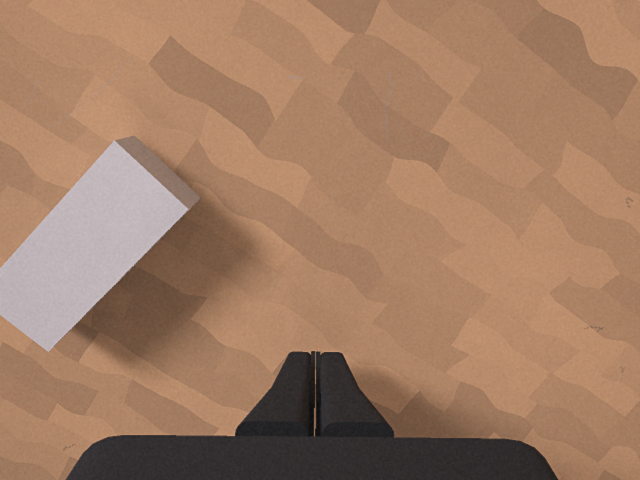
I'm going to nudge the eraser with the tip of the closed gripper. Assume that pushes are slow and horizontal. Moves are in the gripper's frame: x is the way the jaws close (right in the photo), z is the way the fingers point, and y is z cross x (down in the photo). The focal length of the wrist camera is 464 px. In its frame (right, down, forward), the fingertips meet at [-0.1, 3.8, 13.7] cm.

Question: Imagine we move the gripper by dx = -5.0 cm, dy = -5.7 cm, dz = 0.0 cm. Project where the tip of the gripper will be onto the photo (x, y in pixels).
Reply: [124, 172]

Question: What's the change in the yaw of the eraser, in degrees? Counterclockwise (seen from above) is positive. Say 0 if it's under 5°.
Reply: 39

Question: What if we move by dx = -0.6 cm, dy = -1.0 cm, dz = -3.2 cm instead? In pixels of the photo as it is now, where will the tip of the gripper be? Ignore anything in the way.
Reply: [289, 408]
